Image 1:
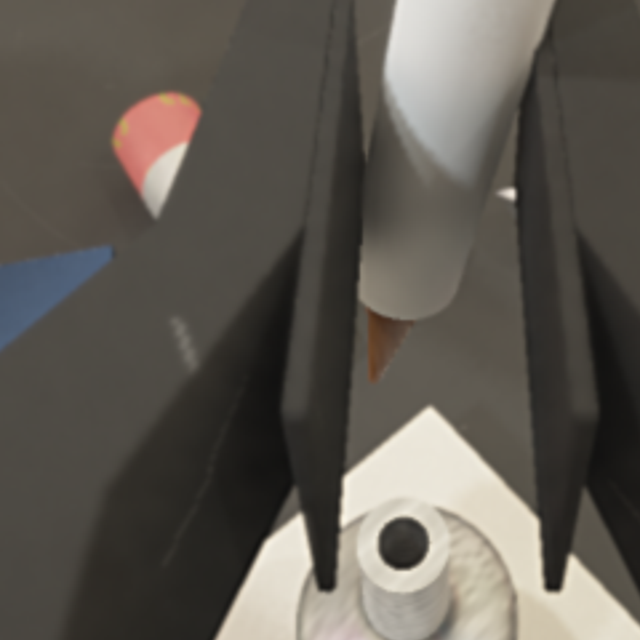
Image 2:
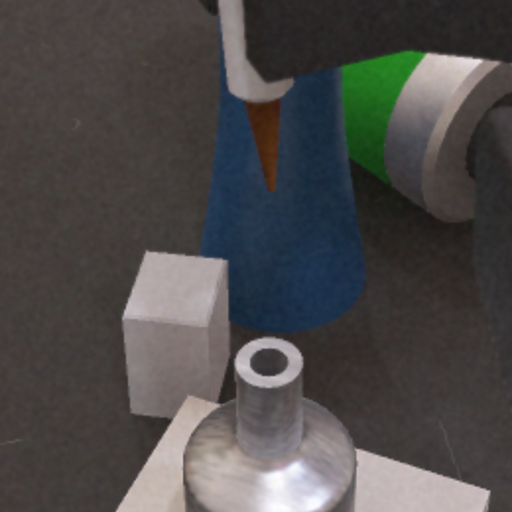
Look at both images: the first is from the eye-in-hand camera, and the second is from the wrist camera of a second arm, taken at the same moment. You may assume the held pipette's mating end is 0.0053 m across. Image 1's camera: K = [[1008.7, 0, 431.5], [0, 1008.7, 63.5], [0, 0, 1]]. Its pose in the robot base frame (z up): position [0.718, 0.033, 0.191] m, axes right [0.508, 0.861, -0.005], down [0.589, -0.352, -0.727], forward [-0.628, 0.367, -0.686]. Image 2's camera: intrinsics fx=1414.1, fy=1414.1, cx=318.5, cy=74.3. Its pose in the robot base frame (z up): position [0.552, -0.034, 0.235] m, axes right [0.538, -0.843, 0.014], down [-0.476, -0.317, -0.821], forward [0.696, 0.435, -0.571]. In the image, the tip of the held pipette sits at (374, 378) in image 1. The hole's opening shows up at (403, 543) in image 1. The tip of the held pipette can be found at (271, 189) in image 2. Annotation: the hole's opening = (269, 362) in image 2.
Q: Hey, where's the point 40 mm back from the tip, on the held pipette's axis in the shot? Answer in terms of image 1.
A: (463, 39)
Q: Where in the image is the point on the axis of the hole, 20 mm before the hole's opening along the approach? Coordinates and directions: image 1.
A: (398, 460)
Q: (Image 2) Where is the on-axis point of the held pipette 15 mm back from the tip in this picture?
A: (261, 91)
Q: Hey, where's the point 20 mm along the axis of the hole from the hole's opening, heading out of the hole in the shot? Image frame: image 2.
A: (268, 264)
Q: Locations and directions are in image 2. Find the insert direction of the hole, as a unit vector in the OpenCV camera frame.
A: [-0.01, 0.82, 0.57]
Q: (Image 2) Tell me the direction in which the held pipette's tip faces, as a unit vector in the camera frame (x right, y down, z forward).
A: [0.07, 0.90, 0.43]
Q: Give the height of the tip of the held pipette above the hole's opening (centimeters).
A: 3.53 cm
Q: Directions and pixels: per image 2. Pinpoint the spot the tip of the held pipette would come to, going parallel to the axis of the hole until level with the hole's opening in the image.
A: (272, 369)
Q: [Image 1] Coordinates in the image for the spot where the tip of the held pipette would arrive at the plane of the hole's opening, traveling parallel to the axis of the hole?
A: (388, 541)
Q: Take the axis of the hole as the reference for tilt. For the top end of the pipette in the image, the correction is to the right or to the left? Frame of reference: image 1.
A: left
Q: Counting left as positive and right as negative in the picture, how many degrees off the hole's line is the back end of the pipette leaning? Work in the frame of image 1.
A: -10°
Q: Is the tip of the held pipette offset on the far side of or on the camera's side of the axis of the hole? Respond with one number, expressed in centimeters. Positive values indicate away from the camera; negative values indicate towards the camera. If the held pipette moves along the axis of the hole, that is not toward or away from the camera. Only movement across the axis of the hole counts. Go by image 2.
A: -0.16
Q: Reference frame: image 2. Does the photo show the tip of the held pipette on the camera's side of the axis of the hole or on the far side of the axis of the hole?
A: camera's side
